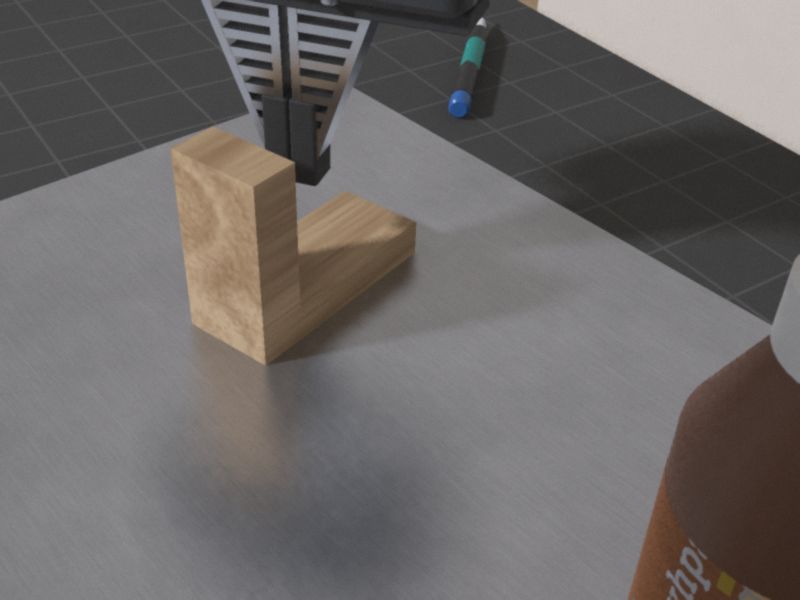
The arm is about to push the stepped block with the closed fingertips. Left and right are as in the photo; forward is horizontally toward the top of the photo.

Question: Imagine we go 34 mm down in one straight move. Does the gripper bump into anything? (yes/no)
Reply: yes
